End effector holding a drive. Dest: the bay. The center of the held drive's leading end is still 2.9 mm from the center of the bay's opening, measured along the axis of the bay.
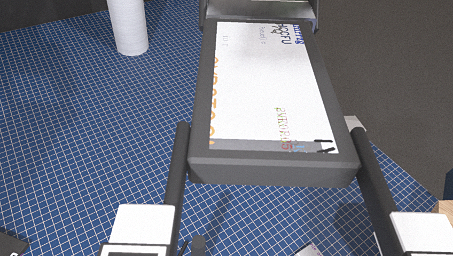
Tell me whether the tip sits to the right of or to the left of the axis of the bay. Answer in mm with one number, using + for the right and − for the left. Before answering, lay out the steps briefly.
Tip at (255, 31), bay at (259, 31)
Gap along the axis ≈ 2.9 mm
Pushed straight in, it lands at (255, 28)
Its miss has a component of 3.5 px to the left
Scale that way ≈ 1.8 px/mm
Offset = 3.5 / 1.8 = 1.9 mm
Answer: -1.9

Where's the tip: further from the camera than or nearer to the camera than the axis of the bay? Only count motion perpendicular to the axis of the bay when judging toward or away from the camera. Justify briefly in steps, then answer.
Tip at (255, 31), bay at (259, 31)
Gap along the axis ≈ 2.9 mm
Pushed straight in, it lands at (255, 28)
Its miss has a component of 3.9 px nearer to the camera
Scale that way ≈ 1.63 px/mm
Offset = 3.9 / 1.63 = 2.4 mm
Answer: Nearer

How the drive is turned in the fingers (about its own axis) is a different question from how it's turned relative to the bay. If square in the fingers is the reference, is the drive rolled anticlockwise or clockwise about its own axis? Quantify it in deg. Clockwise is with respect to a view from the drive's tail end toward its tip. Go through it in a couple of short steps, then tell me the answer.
Across its tip, its midline runs from (207, 29) to (304, 32)
Square in the fingers, that would run from (207, 29) to (304, 32)
So it's rolled about 0°
Answer: 0°

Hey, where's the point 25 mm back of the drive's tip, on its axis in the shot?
(258, 56)

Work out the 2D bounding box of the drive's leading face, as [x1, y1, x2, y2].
[206, 19, 307, 42]

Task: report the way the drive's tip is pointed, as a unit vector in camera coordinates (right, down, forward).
[0.02, -0.73, 0.68]
